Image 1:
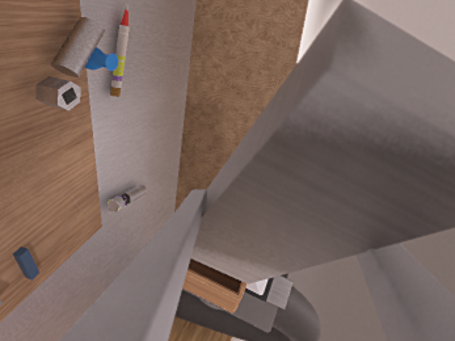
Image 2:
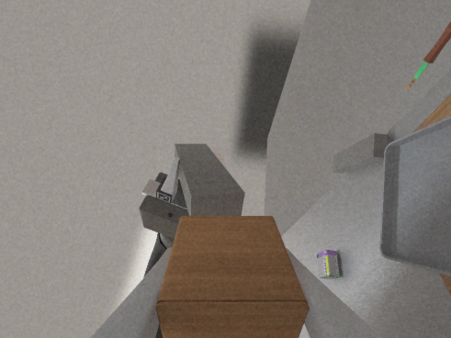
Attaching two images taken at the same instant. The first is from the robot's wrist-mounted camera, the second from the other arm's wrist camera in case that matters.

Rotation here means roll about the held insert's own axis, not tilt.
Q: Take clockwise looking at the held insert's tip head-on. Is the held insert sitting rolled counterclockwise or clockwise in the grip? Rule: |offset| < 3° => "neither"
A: counterclockwise

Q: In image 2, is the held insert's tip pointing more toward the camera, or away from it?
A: toward
